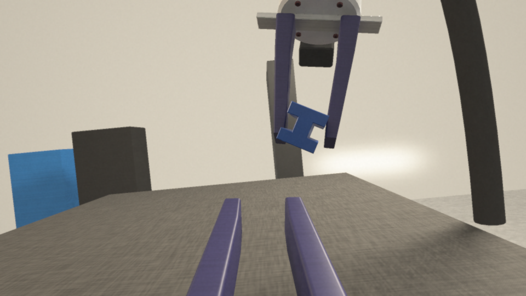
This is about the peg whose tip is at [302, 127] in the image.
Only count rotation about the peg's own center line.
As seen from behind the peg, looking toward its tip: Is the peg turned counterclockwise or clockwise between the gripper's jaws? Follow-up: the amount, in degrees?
Counterclockwise, 17.3°
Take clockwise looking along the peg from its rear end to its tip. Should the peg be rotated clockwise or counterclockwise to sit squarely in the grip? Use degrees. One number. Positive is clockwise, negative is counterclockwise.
+17.3
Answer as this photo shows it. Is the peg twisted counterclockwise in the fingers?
No
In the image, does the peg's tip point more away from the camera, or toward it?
Toward
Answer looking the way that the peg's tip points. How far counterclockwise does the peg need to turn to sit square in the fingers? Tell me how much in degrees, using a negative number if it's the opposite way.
-17.3
